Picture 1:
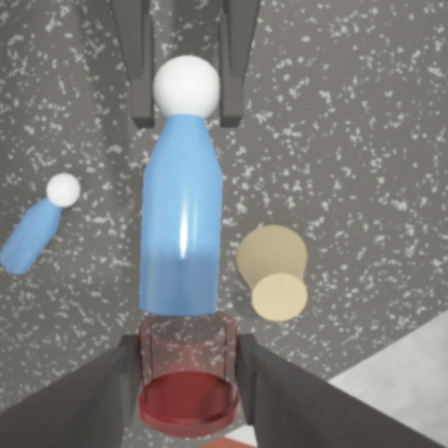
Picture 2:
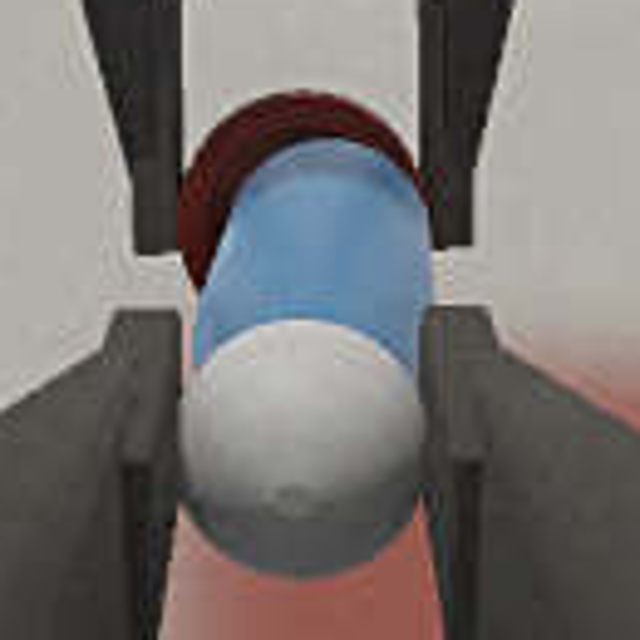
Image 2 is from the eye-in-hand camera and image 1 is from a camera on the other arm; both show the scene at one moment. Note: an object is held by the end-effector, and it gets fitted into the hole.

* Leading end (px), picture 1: (177, 309)
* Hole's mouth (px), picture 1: (188, 324)
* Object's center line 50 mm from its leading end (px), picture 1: (184, 148)
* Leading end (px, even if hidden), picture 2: (329, 237)
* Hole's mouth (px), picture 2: (303, 225)
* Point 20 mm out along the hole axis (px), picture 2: (303, 236)
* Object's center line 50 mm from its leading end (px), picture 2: (311, 374)
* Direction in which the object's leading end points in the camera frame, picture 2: [0.08, -0.26, 0.96]
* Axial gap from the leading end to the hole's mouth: 4.6 mm
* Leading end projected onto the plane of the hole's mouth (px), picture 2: (328, 234)
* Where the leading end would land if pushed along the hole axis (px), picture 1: (178, 323)

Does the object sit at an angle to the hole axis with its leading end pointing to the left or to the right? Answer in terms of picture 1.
Left

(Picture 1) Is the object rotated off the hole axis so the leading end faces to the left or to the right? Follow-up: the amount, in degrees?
Left, 3.1°

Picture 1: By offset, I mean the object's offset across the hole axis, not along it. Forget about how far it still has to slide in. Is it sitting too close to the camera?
No

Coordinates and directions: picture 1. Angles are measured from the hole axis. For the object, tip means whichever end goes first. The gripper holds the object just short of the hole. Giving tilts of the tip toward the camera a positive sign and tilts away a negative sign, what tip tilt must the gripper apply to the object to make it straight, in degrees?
-10.8°
